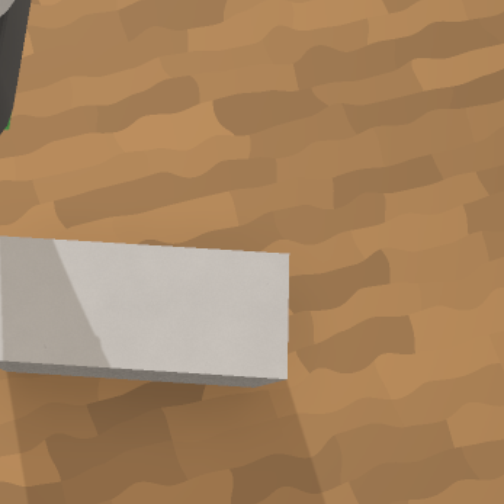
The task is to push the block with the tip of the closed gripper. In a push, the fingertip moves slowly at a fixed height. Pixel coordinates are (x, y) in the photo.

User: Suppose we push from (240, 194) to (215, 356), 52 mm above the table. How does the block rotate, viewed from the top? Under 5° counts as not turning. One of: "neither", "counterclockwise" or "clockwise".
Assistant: clockwise
